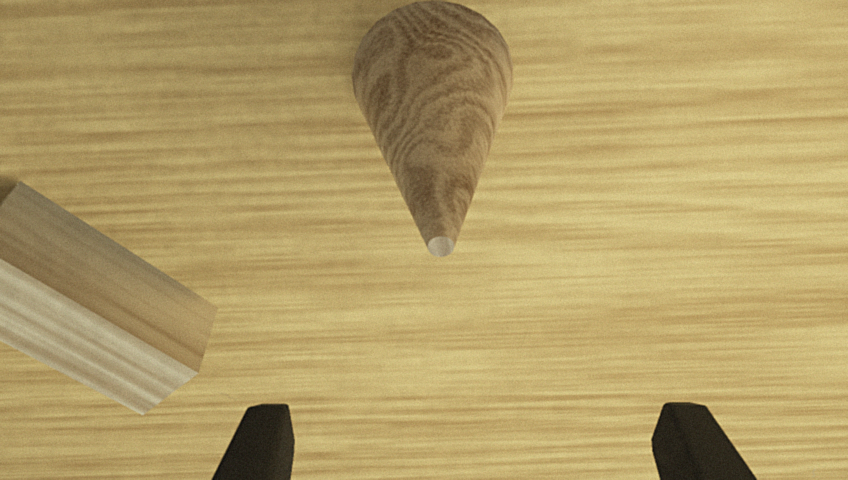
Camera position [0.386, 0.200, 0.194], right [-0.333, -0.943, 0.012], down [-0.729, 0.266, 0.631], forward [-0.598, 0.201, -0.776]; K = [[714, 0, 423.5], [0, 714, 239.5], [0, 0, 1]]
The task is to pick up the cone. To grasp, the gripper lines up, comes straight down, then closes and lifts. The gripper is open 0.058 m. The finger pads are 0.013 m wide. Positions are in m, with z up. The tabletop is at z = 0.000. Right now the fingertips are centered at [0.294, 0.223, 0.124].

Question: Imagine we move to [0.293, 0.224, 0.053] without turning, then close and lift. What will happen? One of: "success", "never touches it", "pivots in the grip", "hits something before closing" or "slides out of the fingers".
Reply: success

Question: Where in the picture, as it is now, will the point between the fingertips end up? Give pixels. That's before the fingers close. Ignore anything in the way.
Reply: [451, 180]

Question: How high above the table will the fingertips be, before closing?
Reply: 0.053 m
